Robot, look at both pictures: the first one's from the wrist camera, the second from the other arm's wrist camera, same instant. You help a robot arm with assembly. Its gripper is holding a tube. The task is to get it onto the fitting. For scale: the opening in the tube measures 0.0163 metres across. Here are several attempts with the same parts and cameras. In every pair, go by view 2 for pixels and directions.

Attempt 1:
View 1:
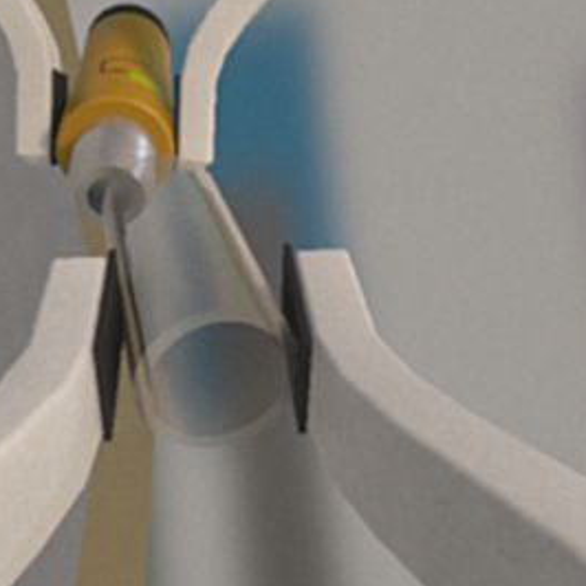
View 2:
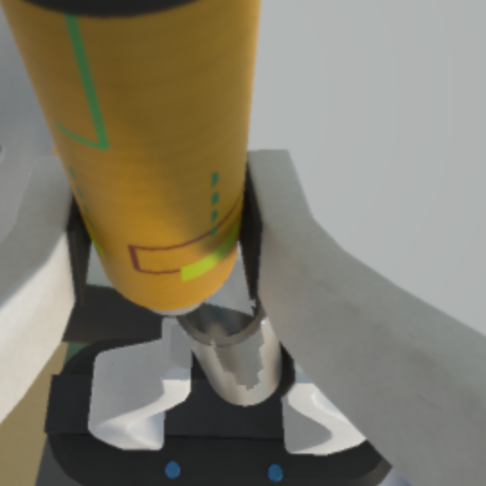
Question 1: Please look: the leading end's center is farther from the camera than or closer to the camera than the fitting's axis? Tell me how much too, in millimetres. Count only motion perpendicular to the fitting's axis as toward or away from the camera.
1 mm closer
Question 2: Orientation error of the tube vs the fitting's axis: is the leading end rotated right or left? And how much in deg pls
8 degrees left
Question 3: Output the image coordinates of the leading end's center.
(220, 295)

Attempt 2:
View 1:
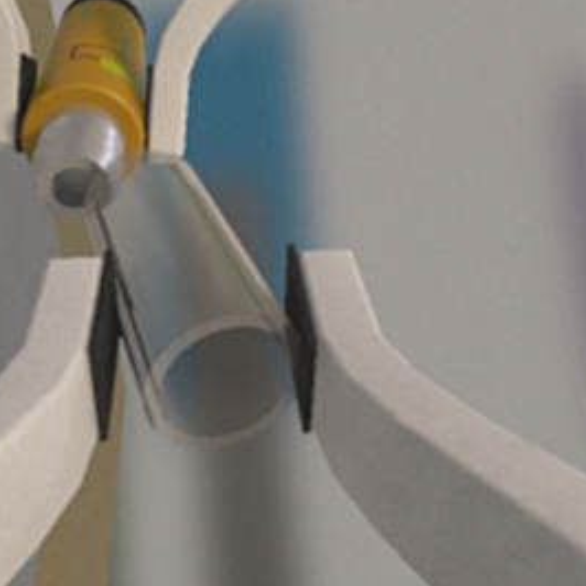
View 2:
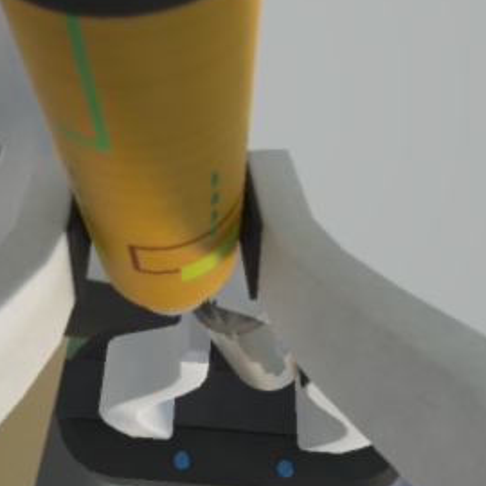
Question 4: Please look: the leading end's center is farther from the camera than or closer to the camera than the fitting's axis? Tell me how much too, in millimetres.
1 mm farther
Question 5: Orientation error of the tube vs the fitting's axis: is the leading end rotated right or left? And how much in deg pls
12 degrees left
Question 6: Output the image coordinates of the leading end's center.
(233, 282)
